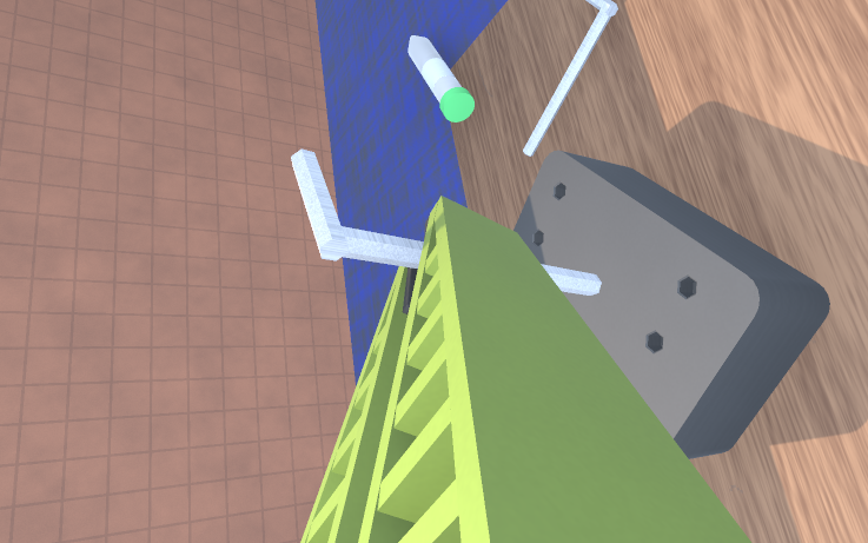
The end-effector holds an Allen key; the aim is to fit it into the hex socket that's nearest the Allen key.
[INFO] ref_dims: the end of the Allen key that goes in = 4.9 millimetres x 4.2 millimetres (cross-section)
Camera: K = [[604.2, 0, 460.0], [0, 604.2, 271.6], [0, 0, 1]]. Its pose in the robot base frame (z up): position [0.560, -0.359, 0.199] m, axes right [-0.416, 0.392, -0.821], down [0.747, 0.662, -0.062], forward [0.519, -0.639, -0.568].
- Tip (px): [593, 285]
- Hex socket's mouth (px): [687, 287]
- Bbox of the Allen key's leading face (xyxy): [585, 275, 602, 295]
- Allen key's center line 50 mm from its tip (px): [400, 251]
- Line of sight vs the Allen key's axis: 41 degrees
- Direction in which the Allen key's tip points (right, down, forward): [0.80, 0.13, 0.59]
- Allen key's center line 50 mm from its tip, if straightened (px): [393, 270]
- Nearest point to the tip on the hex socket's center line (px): [596, 280]
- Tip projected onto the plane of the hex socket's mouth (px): [684, 291]

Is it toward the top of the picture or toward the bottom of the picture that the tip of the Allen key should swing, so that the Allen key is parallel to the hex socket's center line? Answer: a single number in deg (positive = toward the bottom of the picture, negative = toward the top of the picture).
-4

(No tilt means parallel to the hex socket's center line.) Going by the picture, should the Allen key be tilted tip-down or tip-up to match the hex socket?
tip-up

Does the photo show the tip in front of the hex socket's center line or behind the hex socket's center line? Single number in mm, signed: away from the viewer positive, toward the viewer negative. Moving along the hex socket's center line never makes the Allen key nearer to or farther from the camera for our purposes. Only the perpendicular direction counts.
0.7

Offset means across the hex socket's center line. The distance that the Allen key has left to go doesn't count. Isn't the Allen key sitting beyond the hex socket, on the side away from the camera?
Yes

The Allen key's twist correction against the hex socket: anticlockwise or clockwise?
The twist correction is anticlockwise.

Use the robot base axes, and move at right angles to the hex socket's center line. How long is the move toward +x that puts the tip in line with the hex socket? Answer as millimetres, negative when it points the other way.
-1.4

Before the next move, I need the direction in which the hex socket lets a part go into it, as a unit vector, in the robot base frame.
[0.00, 0.00, -1.00]

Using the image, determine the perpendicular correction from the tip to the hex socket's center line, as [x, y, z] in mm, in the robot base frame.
[-1.4, -0.2, 0.0]

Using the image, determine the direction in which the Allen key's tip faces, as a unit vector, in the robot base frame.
[0.07, 0.02, -1.00]

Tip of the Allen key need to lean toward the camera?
Yes
